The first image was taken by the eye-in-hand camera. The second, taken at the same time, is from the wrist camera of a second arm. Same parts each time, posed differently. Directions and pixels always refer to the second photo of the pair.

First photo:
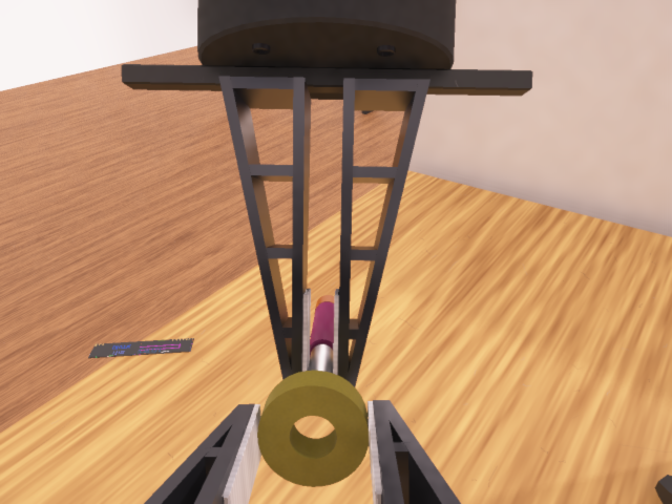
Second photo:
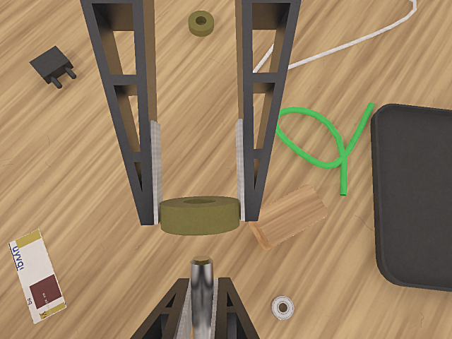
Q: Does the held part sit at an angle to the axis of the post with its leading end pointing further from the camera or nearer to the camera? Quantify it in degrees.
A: 0.0 degrees
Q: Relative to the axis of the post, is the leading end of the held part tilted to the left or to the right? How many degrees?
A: 0.0 degrees
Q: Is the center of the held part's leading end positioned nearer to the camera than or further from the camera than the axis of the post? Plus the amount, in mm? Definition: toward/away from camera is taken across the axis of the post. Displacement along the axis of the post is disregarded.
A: 0.0 mm
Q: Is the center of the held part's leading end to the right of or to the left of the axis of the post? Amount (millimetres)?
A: 0.0 mm
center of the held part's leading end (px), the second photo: [200, 226]

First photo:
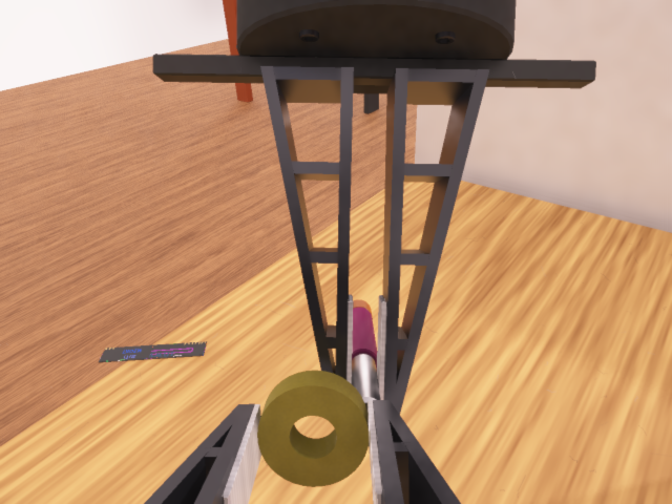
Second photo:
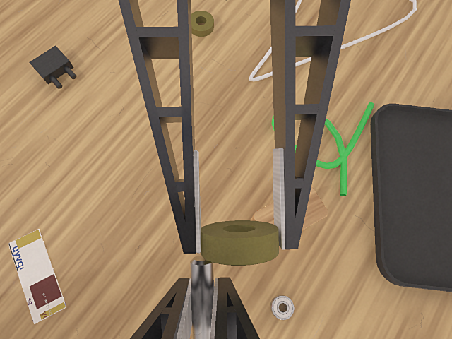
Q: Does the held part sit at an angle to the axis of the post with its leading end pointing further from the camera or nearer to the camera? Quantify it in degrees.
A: 0.0 degrees
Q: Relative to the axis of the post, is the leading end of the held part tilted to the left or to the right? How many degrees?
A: 0.0 degrees
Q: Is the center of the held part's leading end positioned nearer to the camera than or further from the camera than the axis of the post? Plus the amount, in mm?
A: further, 0.8 mm
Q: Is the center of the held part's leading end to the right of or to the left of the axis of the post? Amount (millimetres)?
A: right, 13.9 mm
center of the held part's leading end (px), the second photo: [239, 252]

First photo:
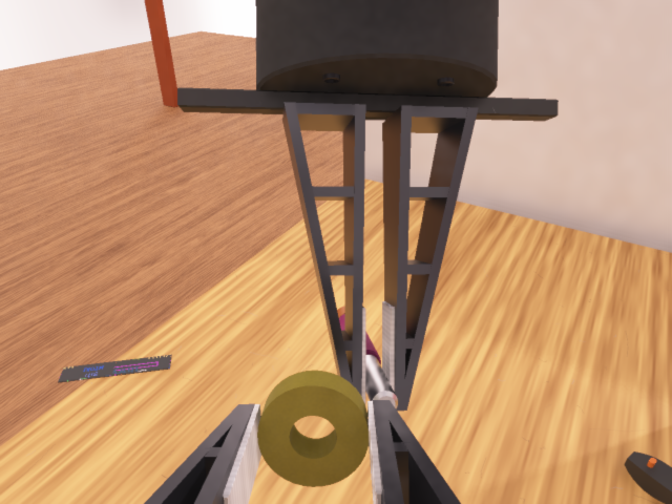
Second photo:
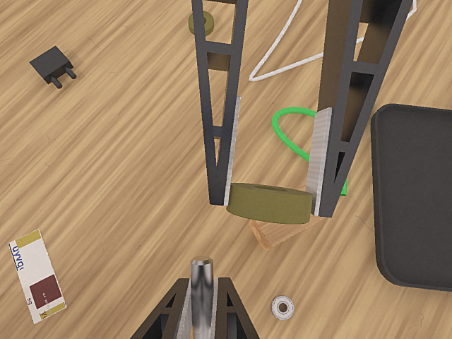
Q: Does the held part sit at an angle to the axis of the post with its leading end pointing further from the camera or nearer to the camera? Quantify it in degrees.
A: nearer, 0.8 degrees
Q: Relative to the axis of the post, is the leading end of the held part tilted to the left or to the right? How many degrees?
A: left, 8.2 degrees
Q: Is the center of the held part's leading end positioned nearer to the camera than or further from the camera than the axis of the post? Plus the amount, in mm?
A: nearer, 5.9 mm
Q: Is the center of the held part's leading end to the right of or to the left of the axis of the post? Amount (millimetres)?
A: right, 23.3 mm
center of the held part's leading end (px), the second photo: [267, 214]

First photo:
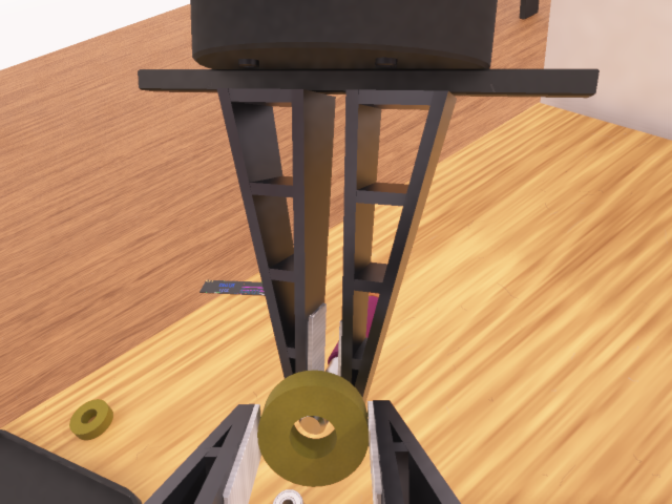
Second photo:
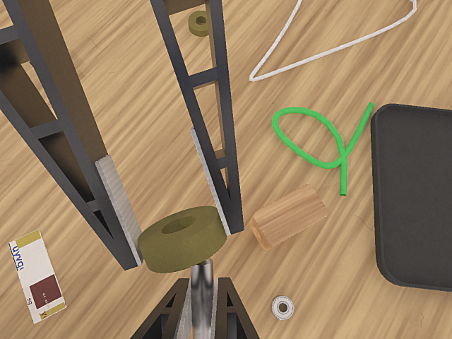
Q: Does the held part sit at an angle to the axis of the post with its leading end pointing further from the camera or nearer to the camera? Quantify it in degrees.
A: further, 8.3 degrees
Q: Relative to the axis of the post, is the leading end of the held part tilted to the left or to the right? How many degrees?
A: right, 17.4 degrees
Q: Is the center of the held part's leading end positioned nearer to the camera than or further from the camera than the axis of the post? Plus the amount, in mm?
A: nearer, 7.8 mm
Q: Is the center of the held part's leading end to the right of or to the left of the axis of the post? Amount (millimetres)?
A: left, 4.7 mm
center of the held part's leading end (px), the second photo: [187, 248]

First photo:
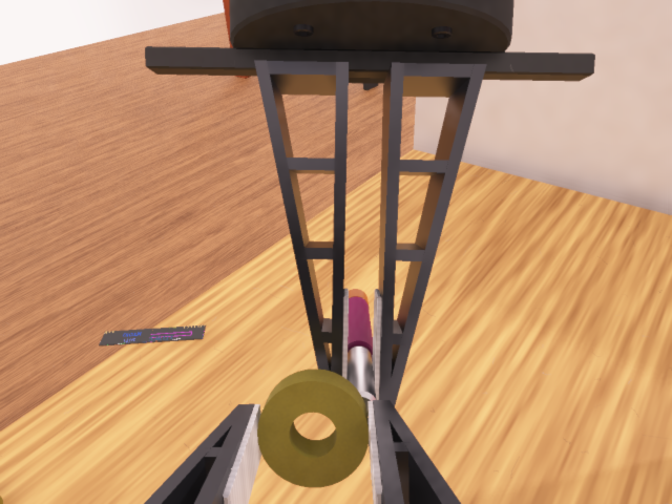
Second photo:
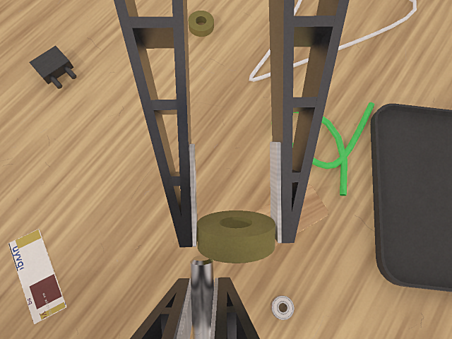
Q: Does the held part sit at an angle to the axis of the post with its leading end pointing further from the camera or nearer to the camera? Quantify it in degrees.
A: further, 7.9 degrees
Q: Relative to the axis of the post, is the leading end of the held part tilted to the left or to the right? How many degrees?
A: left, 0.6 degrees
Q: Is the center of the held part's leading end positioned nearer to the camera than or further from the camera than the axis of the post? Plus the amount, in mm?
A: further, 1.2 mm
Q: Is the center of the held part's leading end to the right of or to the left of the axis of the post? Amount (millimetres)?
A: right, 12.6 mm
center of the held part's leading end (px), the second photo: [236, 245]
